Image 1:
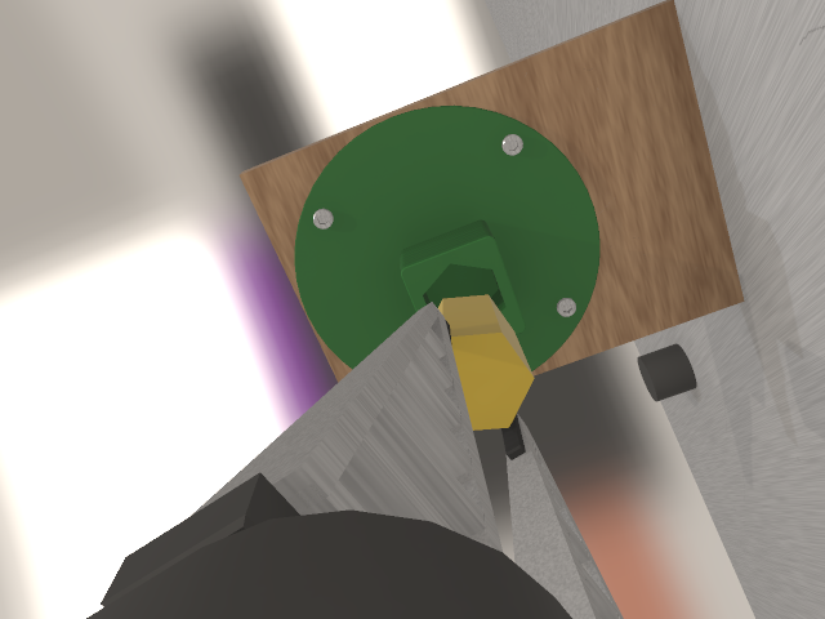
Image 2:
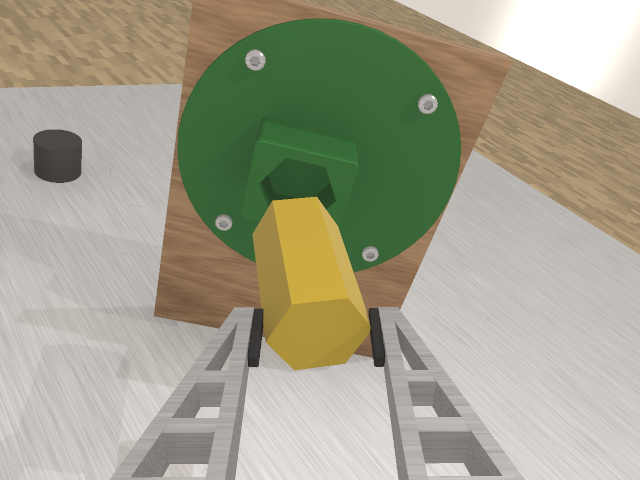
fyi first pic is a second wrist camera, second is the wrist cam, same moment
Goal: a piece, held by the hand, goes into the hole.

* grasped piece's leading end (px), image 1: (468,335)
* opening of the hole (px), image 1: (464,301)
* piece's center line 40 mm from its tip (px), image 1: (475,376)
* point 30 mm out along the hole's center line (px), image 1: (475,338)
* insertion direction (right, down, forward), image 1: [-0.03, -0.35, 0.94]
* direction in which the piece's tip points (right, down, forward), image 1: [0.04, -0.20, 0.98]
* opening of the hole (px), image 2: (297,192)
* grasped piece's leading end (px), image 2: (295,230)
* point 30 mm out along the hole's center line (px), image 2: (294,240)
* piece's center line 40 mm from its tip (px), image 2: (316,320)
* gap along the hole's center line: 26.3 mm
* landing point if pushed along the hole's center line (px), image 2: (298,188)
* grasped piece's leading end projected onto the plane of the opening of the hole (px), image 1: (460,303)
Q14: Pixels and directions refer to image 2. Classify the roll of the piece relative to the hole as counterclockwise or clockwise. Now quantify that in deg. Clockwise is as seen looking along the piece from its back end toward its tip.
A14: counterclockwise, 14°
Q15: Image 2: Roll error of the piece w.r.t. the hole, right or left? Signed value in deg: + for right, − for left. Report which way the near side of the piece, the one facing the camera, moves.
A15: -14
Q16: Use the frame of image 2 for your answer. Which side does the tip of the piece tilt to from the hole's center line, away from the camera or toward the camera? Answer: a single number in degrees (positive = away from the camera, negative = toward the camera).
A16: -1
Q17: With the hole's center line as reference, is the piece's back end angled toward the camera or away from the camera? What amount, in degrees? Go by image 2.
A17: away, 1°
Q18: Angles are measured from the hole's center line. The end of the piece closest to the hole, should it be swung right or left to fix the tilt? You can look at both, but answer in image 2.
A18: It should be swung right.
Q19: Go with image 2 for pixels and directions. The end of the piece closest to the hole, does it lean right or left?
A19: It leans left.
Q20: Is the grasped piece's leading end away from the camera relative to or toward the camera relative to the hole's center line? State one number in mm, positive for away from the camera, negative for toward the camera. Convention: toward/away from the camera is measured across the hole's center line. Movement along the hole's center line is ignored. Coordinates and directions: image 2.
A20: -1.5
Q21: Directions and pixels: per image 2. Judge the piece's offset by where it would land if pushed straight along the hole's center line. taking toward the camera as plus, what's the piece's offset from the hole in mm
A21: +1.5 mm
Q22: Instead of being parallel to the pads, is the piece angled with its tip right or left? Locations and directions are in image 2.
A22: left
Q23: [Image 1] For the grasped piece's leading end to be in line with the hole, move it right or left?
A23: right
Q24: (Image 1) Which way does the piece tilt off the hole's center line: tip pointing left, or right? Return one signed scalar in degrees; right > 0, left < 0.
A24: 1
